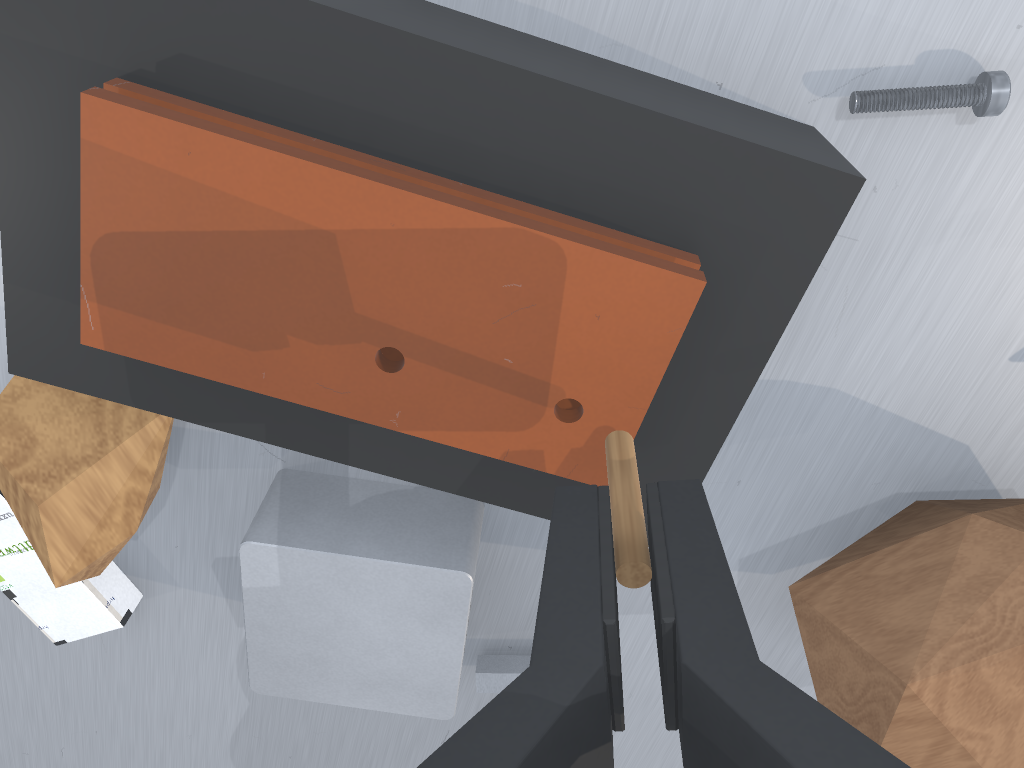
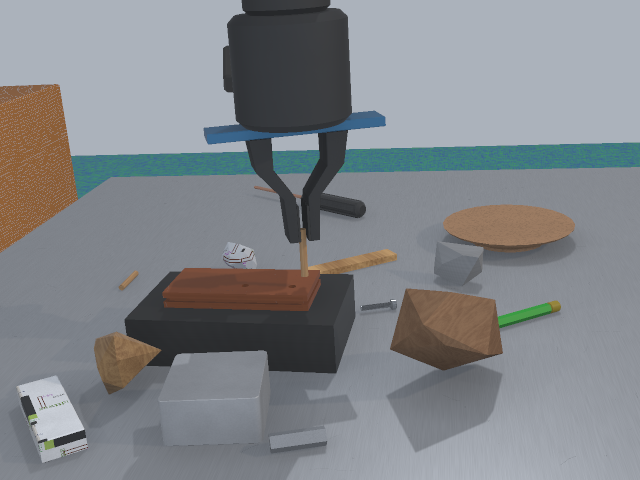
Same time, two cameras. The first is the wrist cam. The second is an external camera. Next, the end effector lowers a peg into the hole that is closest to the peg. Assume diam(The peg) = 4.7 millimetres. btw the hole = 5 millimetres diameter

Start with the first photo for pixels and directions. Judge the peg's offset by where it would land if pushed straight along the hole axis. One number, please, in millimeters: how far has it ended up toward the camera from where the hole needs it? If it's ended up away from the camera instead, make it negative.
-2 mm

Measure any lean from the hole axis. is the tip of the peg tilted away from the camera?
yes

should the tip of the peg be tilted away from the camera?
no

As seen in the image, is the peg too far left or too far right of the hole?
Too far right

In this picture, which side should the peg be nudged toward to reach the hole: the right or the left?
It should be nudged toward the left.

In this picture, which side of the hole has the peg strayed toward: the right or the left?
It has strayed toward the right.
